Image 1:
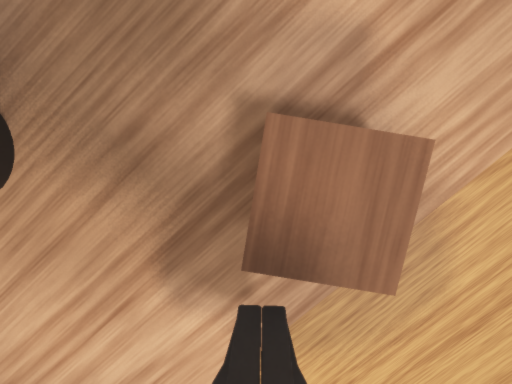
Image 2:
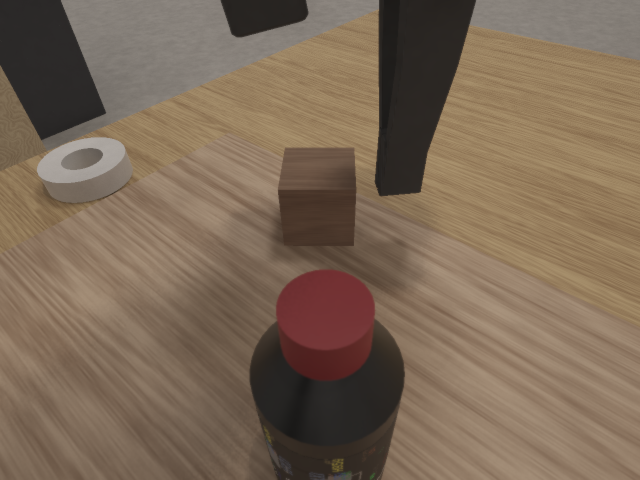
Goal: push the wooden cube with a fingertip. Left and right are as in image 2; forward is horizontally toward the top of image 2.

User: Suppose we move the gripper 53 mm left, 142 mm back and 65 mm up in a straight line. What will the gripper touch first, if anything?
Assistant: The bottle
